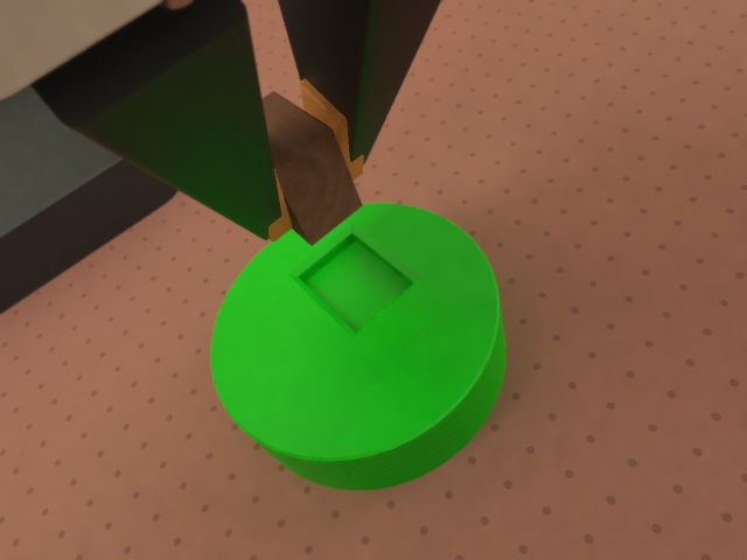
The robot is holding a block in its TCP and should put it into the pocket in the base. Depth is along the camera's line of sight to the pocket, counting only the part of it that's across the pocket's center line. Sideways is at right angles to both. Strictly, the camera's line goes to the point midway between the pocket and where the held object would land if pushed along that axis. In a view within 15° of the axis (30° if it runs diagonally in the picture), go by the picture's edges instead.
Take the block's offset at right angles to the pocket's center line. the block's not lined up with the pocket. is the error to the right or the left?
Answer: to the left

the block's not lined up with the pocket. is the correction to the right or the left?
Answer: to the right
